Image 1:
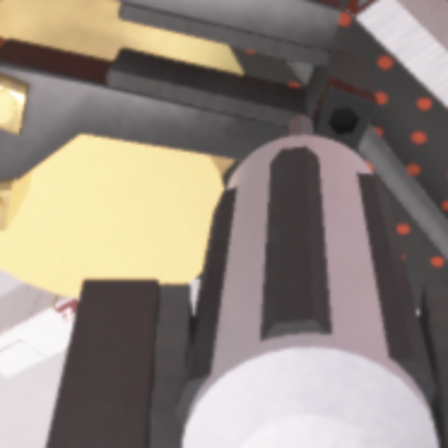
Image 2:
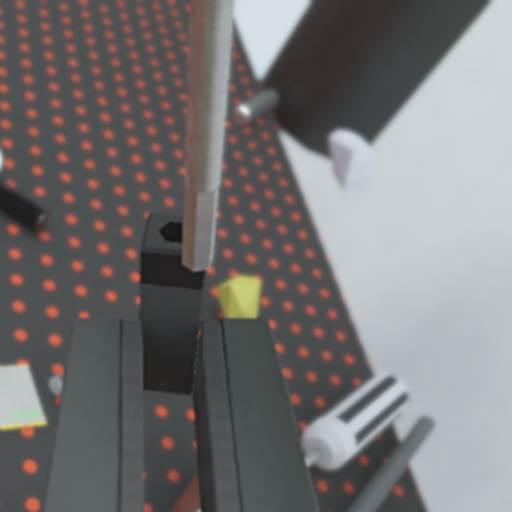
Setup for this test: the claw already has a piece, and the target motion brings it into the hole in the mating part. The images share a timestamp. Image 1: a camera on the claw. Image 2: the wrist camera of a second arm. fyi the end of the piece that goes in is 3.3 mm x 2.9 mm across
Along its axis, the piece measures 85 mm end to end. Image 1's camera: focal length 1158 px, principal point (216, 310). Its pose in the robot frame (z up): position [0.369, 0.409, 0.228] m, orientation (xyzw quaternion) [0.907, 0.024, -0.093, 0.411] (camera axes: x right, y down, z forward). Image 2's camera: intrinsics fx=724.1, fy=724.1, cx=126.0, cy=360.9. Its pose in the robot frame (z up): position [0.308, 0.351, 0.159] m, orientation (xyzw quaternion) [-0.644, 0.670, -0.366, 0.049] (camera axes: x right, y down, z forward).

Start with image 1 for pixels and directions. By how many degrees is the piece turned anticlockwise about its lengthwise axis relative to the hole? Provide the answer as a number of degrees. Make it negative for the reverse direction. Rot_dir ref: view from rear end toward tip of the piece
21
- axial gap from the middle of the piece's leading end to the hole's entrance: 0.2 mm
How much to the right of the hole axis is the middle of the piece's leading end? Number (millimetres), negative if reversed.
-5.5
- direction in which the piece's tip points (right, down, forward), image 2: [0.03, 0.64, 0.76]
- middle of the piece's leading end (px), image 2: (197, 262)
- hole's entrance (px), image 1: (343, 121)
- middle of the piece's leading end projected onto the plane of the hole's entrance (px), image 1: (300, 126)
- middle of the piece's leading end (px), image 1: (300, 126)
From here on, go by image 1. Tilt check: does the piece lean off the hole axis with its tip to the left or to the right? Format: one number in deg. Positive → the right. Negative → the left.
0
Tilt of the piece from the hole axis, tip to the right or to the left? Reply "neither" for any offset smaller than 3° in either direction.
neither
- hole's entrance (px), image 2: (176, 232)
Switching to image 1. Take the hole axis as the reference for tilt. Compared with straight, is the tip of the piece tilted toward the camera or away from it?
The tip is tilted 2° away from the camera.
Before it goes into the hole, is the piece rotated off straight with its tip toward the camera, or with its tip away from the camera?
It's rotated with its tip away from the camera.
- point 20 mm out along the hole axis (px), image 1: (353, 172)
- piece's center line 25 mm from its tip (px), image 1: (302, 186)
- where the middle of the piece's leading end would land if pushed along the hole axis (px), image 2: (197, 263)
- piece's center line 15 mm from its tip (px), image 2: (204, 134)
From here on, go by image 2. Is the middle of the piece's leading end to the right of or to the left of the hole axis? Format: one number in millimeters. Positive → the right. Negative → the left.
2.4
